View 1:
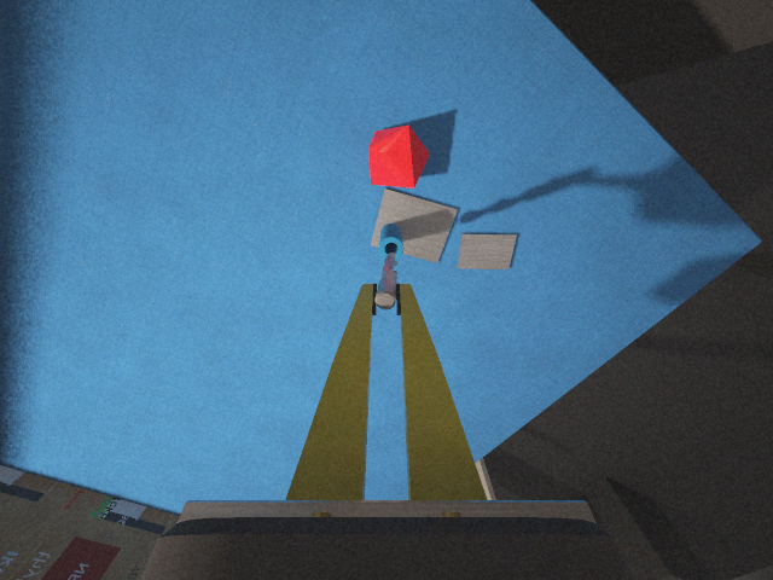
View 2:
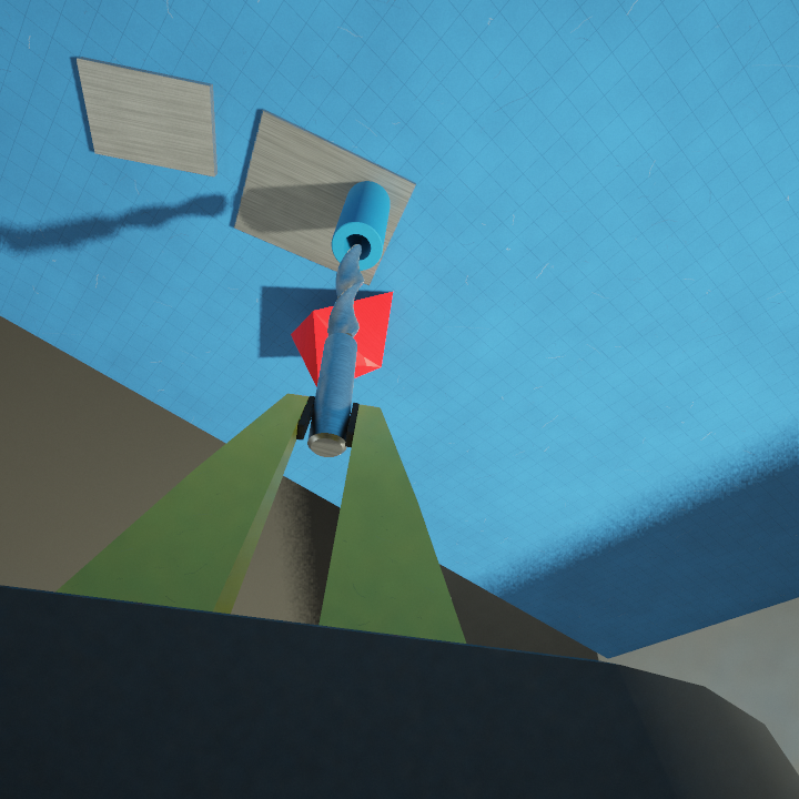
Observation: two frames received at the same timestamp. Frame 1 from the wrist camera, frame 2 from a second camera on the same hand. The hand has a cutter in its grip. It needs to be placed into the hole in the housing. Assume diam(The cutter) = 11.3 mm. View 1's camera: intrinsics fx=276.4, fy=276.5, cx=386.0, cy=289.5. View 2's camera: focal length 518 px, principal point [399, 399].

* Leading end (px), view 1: [391, 258]
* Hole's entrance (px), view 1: [391, 249]
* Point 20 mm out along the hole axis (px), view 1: [391, 256]
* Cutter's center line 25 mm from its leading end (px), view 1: [390, 265]
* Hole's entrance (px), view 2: [356, 247]
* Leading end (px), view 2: [353, 254]
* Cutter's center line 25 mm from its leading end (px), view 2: [348, 291]
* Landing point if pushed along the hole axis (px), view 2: [357, 239]
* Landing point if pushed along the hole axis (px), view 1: [391, 252]

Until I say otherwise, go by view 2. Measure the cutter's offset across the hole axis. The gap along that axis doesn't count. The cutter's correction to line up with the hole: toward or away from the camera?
Away

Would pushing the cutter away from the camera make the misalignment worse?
No

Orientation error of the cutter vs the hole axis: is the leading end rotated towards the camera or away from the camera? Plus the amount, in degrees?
6 degrees towards

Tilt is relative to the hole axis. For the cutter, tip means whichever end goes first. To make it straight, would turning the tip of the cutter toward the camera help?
No

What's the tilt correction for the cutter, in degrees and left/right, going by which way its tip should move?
4° right

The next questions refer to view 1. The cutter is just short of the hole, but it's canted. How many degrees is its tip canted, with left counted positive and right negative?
-3°
